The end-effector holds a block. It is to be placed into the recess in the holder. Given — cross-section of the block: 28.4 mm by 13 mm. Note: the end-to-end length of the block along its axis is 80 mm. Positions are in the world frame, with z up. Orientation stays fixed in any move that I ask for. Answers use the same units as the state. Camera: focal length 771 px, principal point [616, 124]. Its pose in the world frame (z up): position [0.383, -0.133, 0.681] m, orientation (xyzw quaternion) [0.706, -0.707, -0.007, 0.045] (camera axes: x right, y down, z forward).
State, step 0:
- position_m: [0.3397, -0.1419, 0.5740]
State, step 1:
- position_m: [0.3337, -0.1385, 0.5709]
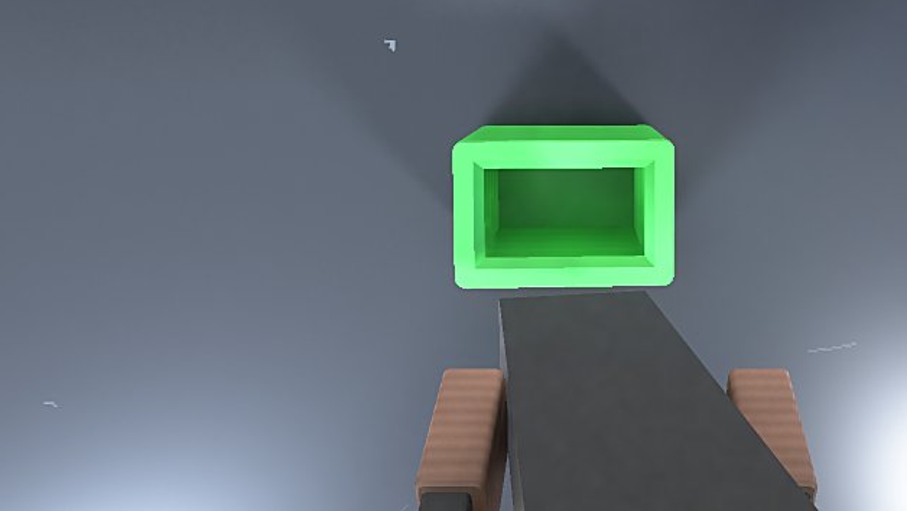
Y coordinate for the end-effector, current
-0.1385 m

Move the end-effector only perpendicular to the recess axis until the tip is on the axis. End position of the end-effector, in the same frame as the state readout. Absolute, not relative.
[0.3523, -0.1368, 0.5709]

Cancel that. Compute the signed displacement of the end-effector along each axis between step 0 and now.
[-0.0060, 0.0034, -0.0031]
